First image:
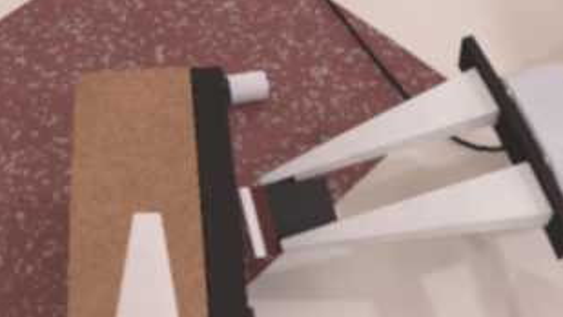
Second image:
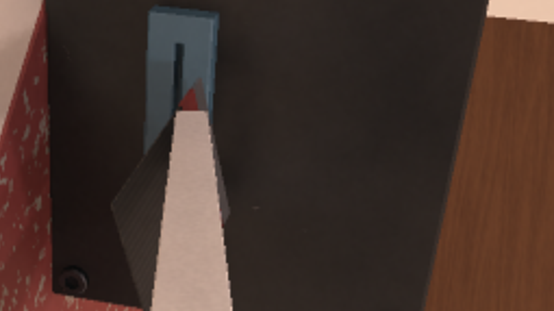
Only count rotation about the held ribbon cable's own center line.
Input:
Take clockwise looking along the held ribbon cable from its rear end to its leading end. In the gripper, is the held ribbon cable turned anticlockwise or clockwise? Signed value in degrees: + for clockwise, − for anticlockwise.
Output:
-12
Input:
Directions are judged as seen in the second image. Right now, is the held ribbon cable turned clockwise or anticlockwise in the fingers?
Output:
Anticlockwise
